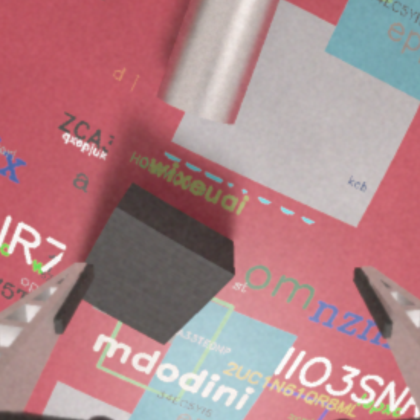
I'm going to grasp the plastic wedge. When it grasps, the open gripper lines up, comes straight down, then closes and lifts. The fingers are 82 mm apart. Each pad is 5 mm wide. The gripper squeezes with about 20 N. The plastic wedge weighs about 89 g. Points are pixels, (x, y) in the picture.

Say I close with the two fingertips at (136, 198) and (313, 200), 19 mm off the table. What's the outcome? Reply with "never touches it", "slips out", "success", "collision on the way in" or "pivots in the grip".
collision on the way in
